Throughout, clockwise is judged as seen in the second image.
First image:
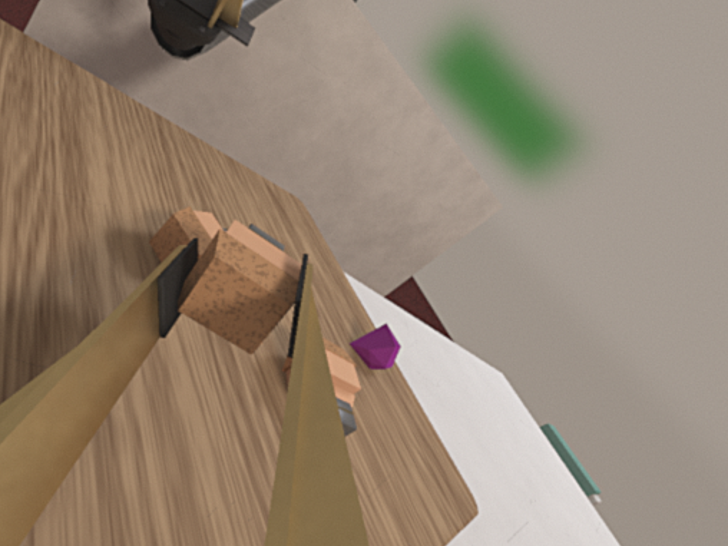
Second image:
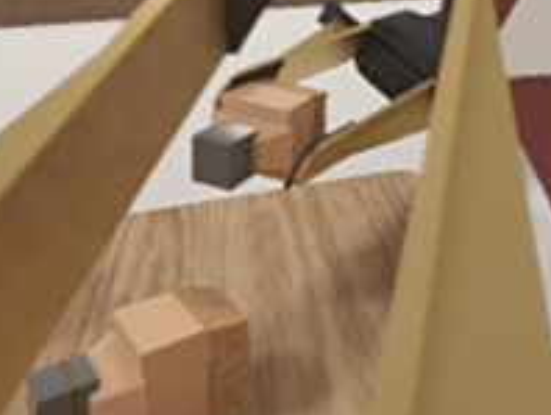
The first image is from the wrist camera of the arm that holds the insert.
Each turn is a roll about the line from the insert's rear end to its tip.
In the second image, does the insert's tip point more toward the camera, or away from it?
Toward
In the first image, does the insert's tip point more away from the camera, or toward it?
Away
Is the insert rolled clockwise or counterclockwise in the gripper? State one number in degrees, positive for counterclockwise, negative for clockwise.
28.2
